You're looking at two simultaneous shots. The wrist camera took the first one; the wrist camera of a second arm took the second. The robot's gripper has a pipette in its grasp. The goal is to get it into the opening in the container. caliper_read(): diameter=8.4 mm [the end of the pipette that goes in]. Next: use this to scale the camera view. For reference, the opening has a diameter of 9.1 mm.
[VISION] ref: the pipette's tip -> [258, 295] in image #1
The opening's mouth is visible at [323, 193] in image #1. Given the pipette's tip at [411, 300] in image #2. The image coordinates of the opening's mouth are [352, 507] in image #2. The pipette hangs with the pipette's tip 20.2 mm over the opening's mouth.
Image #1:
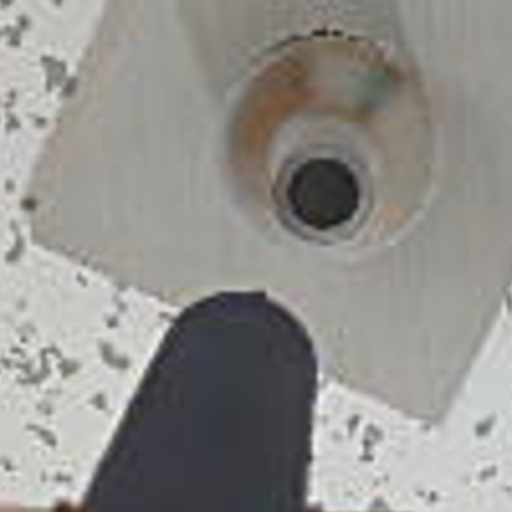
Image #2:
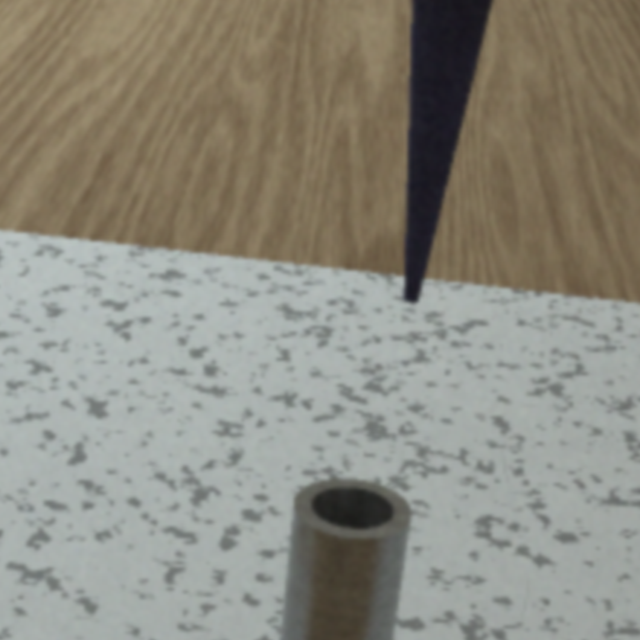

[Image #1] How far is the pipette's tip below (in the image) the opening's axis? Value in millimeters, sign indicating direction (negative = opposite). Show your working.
Tip at [258, 295], opening at [323, 193]
Gap along the axis ≈ 20.2 mm
Pushed straight in, it lands at [267, 263]
Its miss has a component of 70.0 px toward the bottom of the picture
Scale that way ≈ 7.93 px/mm
Offset = 70.0 / 7.93 = 8.8 mm
So: 8.8
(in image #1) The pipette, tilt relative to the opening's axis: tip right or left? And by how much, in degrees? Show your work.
Tip at [258, 295]
50 mm back along its center line: [224, 414]
If it were straight, that would be at [224, 414]
The difference has a component of 0.0 px left
At about 12.11 px/mm, that's 0.0 / 12.11 = 0.0 mm
Its back end leans asin(0.0 / 50) = 0° that way
So: 0 deg
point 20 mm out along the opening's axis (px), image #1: [321, 217]
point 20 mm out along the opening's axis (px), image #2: [373, 339]
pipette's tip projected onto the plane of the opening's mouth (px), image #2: [388, 464]
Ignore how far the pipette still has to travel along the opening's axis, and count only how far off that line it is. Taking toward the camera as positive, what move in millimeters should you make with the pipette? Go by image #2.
10.8 mm
